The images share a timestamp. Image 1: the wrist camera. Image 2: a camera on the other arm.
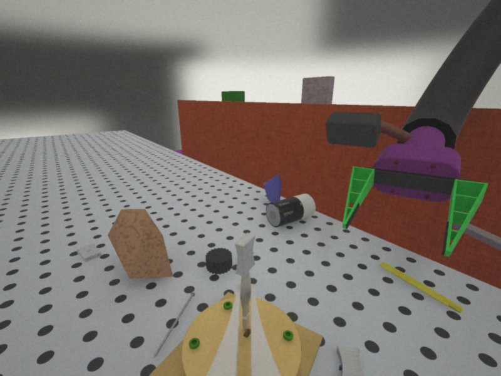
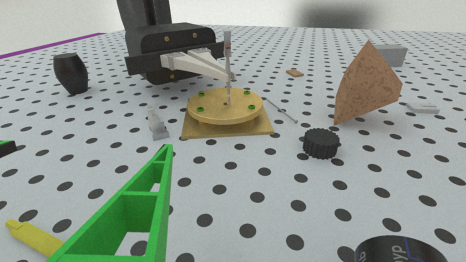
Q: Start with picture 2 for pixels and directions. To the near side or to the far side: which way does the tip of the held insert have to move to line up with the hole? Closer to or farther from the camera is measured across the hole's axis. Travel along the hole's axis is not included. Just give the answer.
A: Far side
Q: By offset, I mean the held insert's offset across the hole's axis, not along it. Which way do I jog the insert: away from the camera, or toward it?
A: away
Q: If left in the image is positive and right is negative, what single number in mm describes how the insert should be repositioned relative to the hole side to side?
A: +3 mm
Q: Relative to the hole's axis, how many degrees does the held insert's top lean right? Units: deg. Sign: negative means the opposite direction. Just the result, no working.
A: 0.0
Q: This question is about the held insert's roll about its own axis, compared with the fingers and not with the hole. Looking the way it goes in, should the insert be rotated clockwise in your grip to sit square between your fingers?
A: No
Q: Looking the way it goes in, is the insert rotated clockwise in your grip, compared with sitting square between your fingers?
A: Yes
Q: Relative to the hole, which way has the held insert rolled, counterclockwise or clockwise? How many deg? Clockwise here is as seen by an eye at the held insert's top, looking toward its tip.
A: Unclear from this view: probably between 9.0° clockwise and 20.0° counterclockwise. I'd look again from closer, or from another side.
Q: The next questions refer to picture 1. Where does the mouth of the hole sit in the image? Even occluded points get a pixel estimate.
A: (247, 333)
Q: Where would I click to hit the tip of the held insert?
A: (246, 325)
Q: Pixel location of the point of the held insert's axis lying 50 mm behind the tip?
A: (245, 262)
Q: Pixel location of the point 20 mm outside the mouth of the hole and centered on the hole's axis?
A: (247, 309)
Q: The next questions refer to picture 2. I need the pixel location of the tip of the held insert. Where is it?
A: (228, 103)
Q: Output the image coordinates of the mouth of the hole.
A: (225, 103)
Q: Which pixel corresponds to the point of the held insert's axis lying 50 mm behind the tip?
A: (227, 50)
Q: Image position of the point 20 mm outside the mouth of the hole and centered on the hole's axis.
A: (224, 84)
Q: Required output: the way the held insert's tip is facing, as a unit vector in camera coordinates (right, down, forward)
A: [0.01, 0.86, 0.52]
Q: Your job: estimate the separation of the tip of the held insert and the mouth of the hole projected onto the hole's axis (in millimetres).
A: 2 mm
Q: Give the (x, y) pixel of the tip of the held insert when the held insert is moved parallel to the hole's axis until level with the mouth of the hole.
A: (228, 105)
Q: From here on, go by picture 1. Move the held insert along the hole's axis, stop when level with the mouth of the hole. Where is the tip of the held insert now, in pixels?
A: (246, 327)
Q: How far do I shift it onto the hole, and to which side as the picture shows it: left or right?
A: 1 mm to the right
